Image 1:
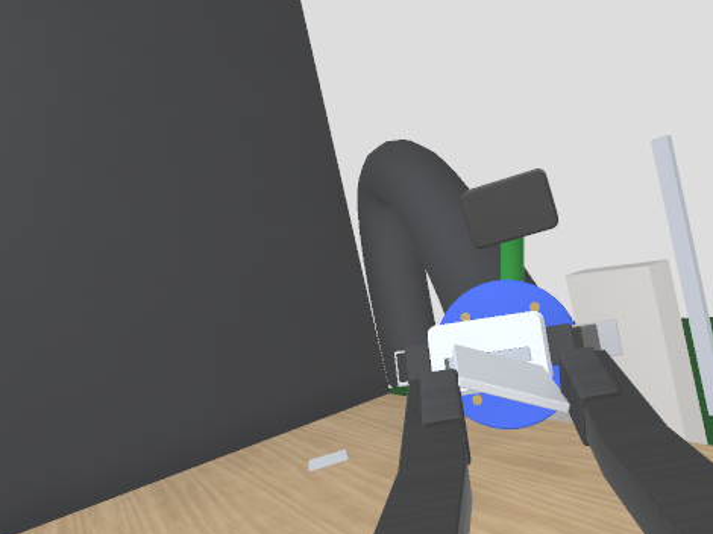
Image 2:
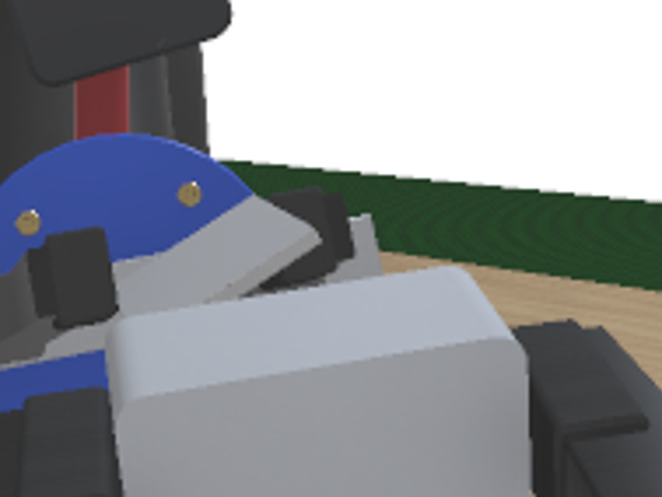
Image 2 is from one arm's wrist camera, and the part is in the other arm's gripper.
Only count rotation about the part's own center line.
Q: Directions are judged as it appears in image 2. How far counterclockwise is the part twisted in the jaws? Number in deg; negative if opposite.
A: 23
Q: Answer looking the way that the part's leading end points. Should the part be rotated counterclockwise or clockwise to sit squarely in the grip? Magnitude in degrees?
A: 23° counterclockwise
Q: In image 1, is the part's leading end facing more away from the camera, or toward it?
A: away
